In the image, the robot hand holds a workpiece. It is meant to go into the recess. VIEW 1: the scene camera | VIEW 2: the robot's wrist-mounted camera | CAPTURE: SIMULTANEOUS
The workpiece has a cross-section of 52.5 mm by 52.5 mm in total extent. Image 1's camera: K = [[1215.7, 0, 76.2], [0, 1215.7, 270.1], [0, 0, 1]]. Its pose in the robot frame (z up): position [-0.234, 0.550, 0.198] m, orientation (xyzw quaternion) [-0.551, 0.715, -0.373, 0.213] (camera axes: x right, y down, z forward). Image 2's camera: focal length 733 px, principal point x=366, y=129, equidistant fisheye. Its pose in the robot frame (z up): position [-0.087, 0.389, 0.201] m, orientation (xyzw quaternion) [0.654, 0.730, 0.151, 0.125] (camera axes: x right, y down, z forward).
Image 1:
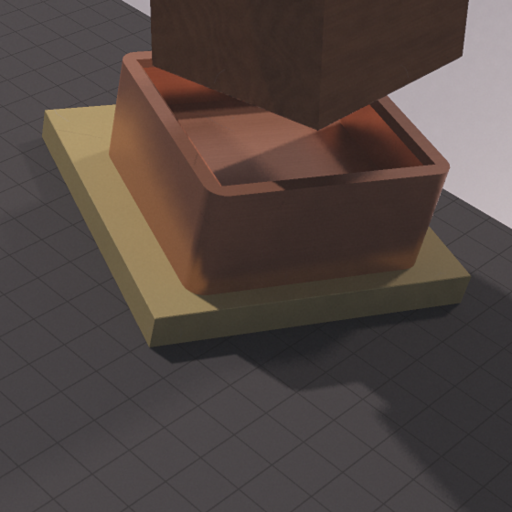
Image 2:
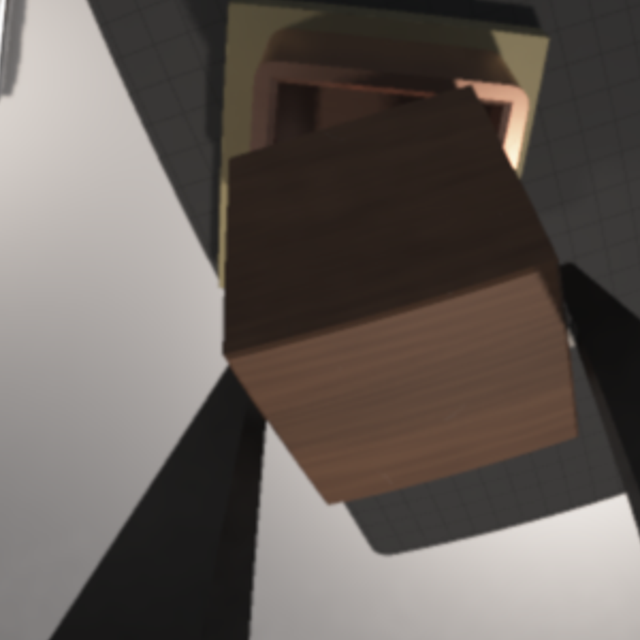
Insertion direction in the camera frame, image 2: [-0.01, -0.39, 0.92]
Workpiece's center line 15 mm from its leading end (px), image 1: x=307, y=4
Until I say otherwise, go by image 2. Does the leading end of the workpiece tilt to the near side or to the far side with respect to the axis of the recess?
Near side
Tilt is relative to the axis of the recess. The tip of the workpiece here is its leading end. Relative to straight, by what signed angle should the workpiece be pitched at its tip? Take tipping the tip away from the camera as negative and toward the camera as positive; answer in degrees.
-10.2°
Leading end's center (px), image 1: x=305, y=63
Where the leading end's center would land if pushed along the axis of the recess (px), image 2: x=378, y=180
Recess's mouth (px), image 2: x=379, y=198
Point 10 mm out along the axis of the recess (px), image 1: x=288, y=75
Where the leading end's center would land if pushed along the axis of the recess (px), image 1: x=290, y=120
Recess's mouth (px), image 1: x=280, y=110
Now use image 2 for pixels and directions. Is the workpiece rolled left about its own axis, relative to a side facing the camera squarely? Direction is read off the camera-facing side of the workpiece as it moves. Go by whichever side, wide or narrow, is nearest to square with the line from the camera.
Yes
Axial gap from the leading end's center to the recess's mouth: 16.4 mm
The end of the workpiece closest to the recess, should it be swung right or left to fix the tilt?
It should be swung right.
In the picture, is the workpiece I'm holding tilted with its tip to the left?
Yes
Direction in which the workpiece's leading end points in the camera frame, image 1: [0.07, 0.84, 0.55]
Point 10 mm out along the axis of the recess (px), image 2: x=380, y=217
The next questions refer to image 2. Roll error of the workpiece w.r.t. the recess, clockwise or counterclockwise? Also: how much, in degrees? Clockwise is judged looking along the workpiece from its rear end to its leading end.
Counterclockwise, 22.6°
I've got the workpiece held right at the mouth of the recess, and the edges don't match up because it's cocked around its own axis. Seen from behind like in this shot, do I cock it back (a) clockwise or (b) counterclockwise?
a
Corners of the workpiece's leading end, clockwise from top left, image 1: x=156, y=67, x=294, y=8, x=457, y=58, x=317, y=130
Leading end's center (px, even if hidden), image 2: x=381, y=212
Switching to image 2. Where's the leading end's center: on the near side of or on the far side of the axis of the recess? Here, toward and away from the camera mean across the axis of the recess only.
Near side
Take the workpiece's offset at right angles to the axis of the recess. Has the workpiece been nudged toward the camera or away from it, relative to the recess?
Toward it
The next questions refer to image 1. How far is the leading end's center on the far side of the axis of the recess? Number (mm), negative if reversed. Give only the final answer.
-3.8
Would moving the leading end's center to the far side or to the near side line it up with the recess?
Far side
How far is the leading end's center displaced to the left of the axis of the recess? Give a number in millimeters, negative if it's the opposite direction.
-3.2
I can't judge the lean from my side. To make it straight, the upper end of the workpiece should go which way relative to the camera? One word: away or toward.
toward
